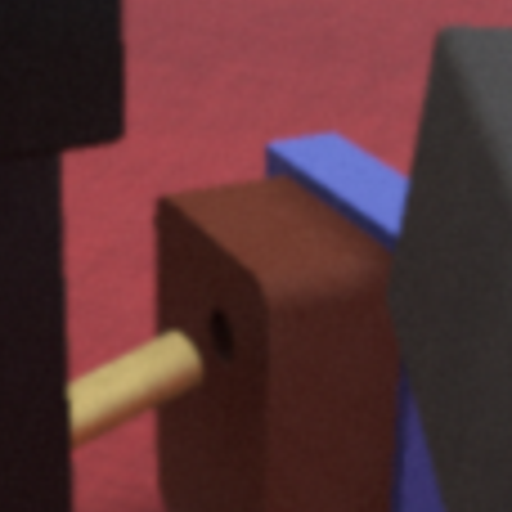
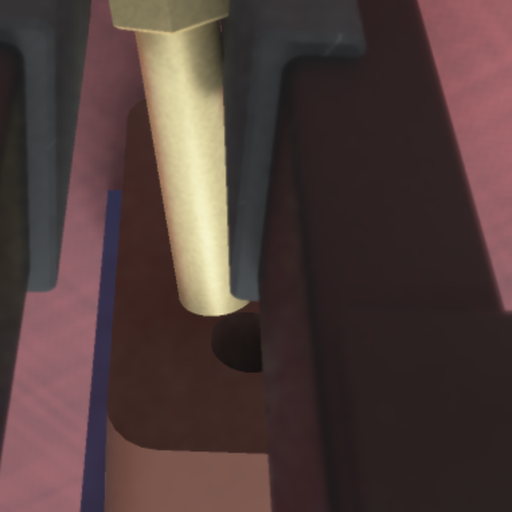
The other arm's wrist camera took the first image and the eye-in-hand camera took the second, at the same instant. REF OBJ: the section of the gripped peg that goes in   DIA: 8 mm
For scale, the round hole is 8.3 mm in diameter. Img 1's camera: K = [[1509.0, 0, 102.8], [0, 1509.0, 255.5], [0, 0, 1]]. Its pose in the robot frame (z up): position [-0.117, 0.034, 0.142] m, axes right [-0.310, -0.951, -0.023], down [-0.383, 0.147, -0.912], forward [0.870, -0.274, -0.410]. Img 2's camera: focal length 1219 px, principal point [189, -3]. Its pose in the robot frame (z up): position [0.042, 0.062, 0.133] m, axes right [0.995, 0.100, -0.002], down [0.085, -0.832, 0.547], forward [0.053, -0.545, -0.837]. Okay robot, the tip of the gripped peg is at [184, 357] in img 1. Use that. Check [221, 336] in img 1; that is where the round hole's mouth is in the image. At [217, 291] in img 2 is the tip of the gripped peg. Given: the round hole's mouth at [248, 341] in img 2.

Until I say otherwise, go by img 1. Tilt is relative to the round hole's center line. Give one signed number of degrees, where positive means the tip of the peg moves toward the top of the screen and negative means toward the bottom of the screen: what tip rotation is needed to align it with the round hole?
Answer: -15
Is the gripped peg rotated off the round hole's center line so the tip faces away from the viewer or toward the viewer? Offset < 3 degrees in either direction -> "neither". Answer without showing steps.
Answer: away
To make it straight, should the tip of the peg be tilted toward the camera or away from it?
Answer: The tip should be tilted 4° toward the camera.
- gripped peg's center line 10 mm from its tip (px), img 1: [124, 389]
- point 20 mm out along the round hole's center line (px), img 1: [88, 362]
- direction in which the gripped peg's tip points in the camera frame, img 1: [0.83, -0.40, 0.38]
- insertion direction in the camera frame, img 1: [0.93, -0.16, 0.31]
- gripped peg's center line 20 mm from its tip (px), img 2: [191, 121]
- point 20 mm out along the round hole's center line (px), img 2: [265, 202]
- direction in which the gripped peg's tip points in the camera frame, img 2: [0.13, 0.92, 0.37]
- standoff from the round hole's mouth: 7 mm
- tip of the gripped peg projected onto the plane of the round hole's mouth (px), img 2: [213, 339]
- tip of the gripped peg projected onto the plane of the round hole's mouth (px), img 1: [233, 347]
